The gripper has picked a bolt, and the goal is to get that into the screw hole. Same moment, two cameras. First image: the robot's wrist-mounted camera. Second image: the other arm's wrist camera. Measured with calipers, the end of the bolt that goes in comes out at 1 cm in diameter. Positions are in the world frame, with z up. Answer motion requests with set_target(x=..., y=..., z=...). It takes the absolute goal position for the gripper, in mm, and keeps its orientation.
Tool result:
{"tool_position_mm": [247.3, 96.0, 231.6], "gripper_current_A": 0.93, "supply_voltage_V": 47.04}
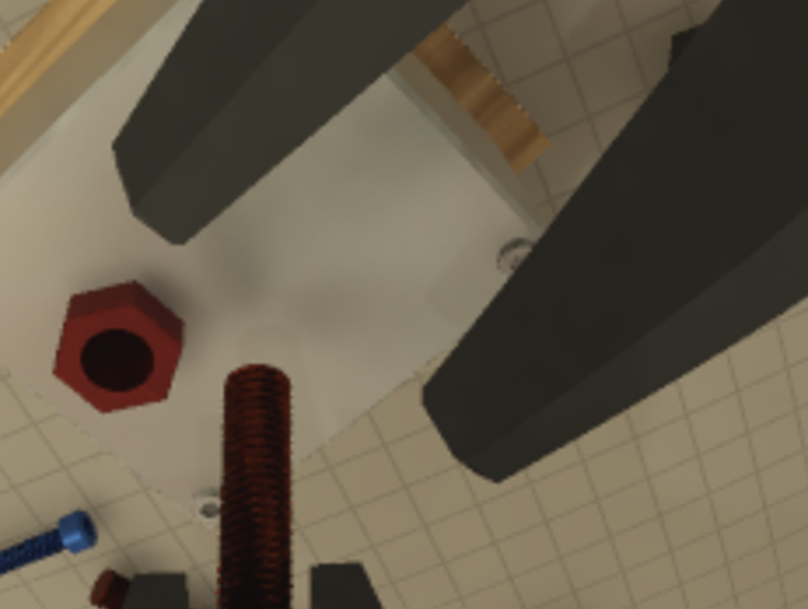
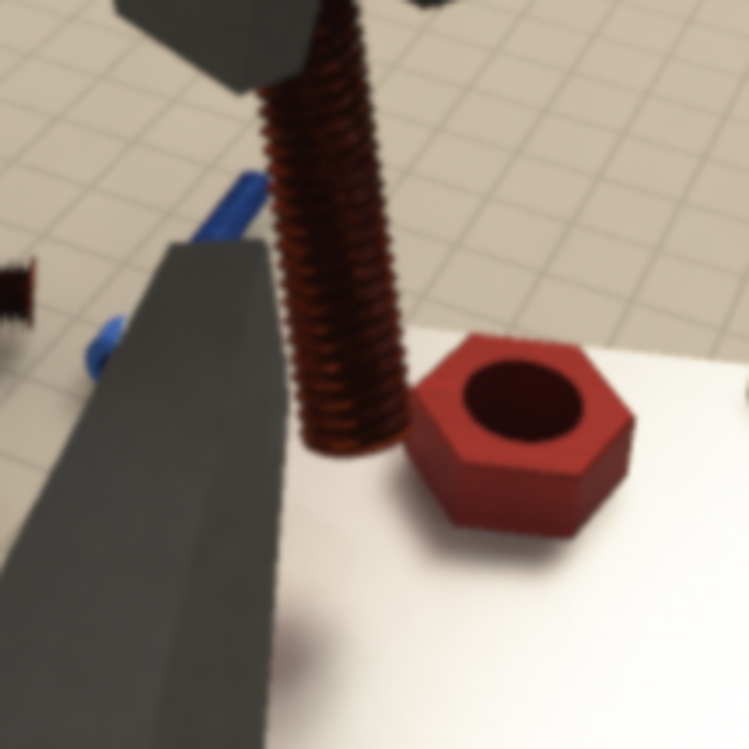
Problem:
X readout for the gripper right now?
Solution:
247.3 mm
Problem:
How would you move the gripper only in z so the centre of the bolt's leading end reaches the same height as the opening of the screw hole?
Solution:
set_target(x=247.3, y=96.0, z=224.4)
